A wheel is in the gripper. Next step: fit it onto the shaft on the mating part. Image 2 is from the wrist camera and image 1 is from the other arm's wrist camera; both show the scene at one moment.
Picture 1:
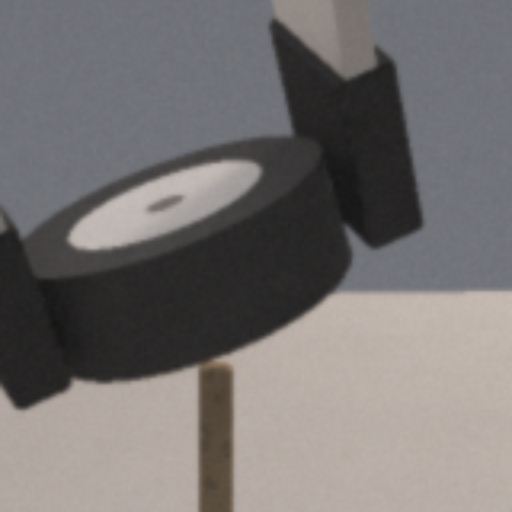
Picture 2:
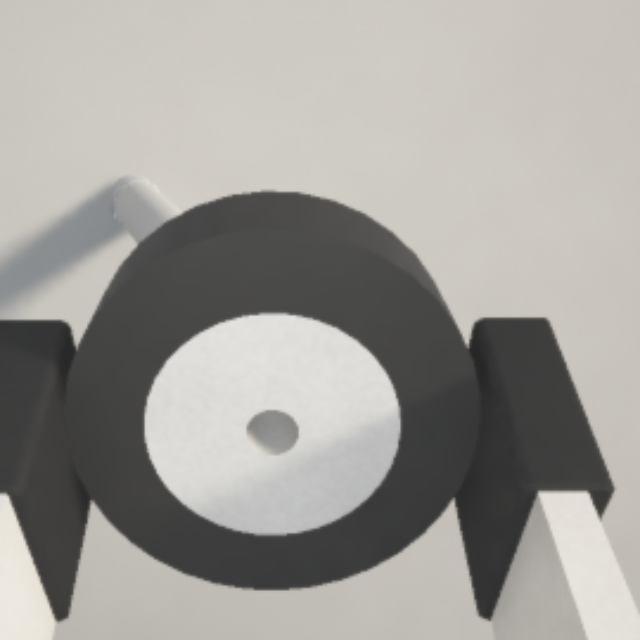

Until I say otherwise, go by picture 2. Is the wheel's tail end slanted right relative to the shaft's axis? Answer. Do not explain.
No
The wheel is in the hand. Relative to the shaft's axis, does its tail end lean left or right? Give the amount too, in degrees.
20° left
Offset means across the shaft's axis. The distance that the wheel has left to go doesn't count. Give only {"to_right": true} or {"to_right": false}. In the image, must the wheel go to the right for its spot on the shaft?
{"to_right": true}
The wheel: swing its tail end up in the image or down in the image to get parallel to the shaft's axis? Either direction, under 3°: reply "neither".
neither
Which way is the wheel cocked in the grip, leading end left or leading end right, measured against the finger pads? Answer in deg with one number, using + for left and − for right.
0
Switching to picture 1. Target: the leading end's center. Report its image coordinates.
(202, 310)
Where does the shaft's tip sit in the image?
(215, 364)
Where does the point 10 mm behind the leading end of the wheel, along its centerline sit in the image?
(176, 237)
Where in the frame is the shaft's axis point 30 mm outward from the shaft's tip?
(215, 122)
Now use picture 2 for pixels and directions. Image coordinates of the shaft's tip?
(266, 340)
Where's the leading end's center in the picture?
(272, 369)
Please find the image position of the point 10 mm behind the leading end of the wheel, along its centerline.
(272, 411)
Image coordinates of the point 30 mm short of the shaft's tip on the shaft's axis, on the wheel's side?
(378, 458)
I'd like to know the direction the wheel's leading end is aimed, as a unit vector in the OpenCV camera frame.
[0.00, -0.50, 0.87]
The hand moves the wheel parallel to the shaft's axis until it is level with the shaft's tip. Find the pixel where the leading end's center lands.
(251, 347)
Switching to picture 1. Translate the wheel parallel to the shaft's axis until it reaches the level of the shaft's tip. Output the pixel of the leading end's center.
(202, 365)
